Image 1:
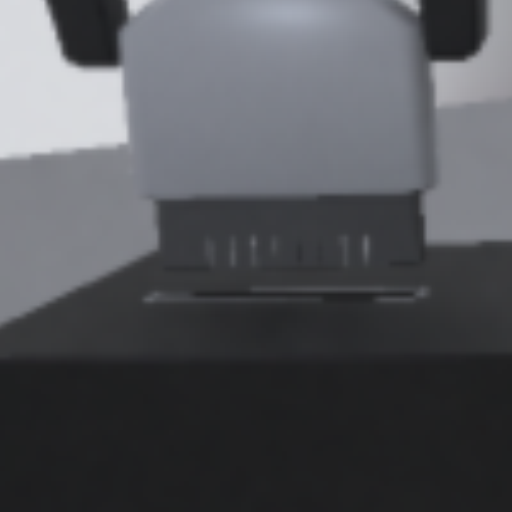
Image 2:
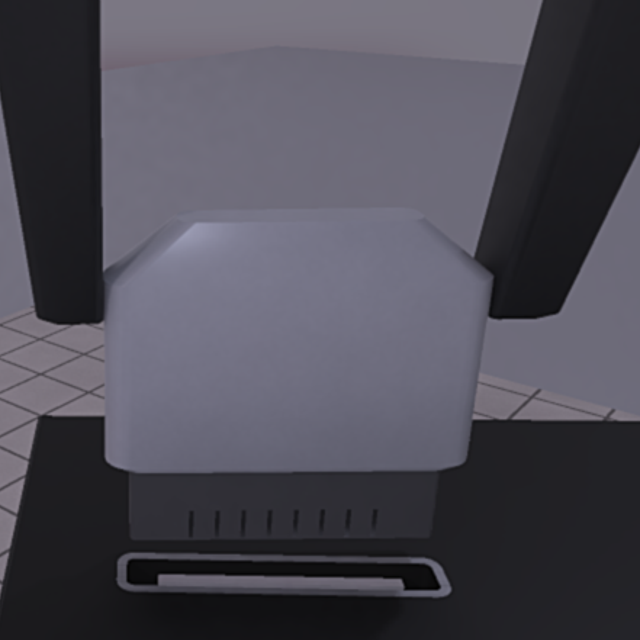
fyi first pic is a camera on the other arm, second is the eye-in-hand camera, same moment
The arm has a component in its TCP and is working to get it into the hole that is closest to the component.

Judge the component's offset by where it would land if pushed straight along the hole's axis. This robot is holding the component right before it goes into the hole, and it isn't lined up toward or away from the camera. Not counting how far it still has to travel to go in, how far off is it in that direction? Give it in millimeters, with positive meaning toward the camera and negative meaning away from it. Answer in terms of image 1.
-3.8 mm

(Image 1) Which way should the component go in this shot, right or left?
It should go left.

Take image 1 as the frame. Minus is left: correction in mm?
-1.4 mm

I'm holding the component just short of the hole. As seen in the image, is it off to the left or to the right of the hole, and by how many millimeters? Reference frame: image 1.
To the right, 1.4 mm
